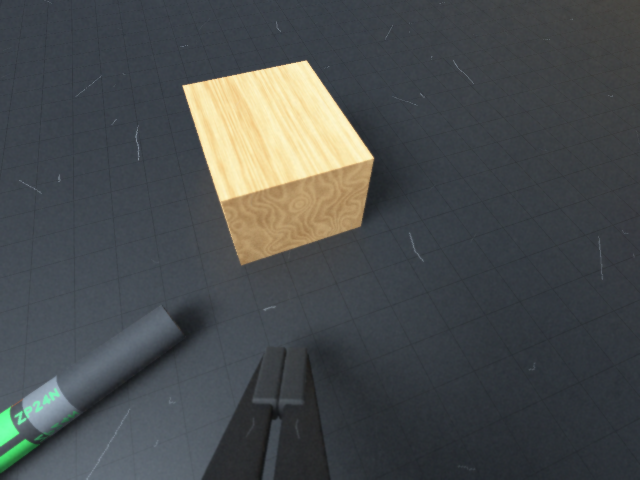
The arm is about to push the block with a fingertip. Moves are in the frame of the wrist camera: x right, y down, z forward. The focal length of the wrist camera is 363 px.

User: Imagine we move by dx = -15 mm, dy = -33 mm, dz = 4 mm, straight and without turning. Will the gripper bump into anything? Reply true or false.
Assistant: false
